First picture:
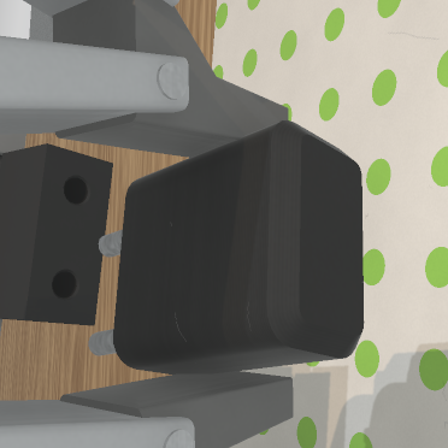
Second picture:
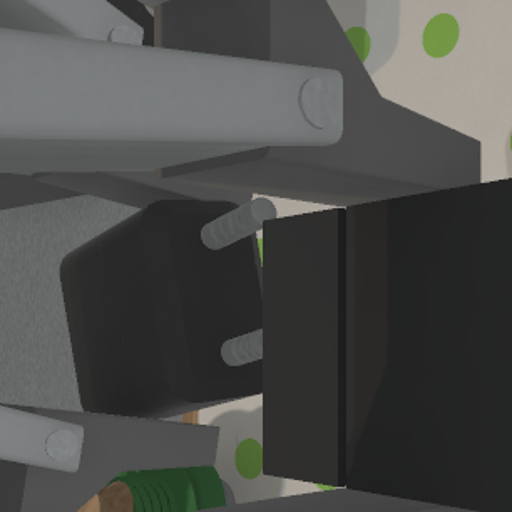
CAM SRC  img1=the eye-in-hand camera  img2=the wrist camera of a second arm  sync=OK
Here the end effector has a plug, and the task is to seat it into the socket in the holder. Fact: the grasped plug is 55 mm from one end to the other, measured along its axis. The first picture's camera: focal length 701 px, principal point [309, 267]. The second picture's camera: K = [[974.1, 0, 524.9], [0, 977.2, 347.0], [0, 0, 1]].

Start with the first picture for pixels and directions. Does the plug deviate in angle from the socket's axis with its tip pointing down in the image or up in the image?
down
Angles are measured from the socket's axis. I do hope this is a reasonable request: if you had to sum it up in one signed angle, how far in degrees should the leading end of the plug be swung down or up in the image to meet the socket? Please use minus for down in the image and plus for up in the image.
+10°
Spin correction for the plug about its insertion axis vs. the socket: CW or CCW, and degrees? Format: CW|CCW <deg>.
CCW 5
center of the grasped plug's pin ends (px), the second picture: [276, 272]
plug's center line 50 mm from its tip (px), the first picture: [306, 242]
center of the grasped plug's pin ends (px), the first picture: [102, 294]
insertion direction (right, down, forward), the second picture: [0.72, 0.00, -0.70]
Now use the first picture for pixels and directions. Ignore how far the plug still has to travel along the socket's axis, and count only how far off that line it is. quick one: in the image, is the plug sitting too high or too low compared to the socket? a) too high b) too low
b
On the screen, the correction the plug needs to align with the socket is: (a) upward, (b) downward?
(a) upward
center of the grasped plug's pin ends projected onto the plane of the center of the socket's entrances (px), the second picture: [317, 268]
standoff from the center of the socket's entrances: 11 mm
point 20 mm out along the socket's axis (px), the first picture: [133, 233]
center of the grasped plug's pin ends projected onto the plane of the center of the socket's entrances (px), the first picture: [70, 293]
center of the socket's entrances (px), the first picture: [71, 237]
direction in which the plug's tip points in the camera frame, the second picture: [0.71, -0.17, -0.68]
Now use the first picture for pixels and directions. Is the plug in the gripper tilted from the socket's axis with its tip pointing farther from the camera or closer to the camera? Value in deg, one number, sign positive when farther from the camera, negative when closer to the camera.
-1
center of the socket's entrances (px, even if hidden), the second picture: [310, 347]
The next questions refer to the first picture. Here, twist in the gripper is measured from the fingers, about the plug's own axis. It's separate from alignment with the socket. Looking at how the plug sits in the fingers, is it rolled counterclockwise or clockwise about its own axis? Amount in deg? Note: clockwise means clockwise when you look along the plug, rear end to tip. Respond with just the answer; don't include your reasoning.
clockwise, 14°
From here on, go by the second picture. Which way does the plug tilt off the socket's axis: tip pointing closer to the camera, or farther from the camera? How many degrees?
farther, 1°
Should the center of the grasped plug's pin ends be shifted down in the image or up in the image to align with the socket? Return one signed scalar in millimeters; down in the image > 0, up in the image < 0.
11
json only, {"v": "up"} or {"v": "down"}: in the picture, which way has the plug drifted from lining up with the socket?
{"v": "up"}
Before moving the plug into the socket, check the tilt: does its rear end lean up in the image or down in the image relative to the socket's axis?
down
